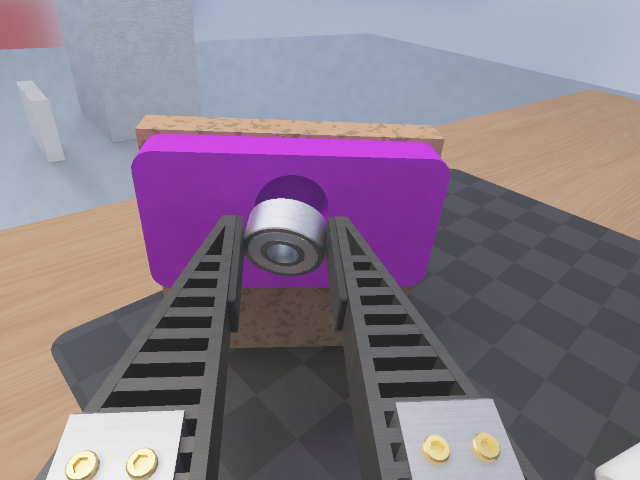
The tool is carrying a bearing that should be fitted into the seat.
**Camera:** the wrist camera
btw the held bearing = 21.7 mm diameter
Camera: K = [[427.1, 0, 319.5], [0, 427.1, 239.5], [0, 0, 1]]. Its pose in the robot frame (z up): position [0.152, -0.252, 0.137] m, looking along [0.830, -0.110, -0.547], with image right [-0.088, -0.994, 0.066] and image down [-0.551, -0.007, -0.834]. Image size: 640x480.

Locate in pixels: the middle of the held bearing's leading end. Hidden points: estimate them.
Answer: [288, 225]

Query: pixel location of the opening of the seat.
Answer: [291, 208]

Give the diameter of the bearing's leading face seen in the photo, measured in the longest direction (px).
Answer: 79

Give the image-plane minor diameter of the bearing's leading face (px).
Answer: 49

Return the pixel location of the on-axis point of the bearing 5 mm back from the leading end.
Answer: [285, 240]

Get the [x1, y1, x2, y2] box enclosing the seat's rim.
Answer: [254, 175, 328, 239]

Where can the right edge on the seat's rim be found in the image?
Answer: [328, 206]

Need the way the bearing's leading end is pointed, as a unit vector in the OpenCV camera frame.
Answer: [0.11, -0.79, 0.60]

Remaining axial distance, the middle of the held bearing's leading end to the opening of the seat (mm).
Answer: 12.2 mm

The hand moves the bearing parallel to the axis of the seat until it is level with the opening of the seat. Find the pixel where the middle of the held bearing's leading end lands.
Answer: [287, 204]

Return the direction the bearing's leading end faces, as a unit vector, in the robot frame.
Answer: [0.93, -0.17, 0.33]

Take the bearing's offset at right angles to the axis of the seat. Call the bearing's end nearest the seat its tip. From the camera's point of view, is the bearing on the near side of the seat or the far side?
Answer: The near side.

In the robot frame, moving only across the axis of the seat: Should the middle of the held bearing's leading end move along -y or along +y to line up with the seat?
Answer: -y

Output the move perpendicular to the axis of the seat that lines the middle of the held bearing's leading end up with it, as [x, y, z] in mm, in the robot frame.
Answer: [0.0, -1.4, -1.6]

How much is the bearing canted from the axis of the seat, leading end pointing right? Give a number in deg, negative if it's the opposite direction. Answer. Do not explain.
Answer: 11

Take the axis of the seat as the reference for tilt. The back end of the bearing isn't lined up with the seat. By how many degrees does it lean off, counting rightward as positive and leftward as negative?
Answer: -11°

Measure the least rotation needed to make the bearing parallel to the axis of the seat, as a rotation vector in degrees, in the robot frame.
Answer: [0, 20, 10]

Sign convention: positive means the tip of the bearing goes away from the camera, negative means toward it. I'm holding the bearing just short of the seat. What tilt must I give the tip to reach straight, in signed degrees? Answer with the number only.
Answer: 19

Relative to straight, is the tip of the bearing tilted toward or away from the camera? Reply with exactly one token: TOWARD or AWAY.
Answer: TOWARD

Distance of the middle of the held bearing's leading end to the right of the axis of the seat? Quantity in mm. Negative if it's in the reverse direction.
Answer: -1.3

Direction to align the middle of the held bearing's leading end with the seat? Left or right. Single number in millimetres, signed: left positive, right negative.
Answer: -1.3

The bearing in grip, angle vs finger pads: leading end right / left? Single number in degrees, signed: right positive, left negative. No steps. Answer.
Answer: 10
